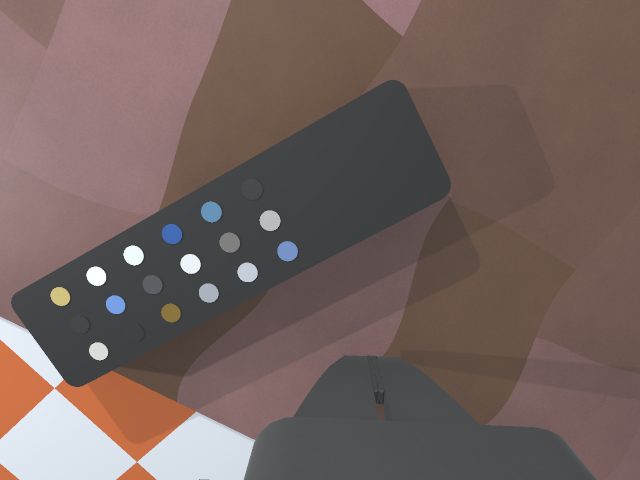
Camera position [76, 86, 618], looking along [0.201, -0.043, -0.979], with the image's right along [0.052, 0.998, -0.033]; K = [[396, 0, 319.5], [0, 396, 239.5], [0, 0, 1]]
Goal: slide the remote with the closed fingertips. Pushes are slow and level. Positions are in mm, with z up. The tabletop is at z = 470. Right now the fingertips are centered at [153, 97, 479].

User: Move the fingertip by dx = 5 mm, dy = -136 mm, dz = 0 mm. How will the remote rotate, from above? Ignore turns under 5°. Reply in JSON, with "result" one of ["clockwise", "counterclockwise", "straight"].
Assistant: {"result": "straight"}
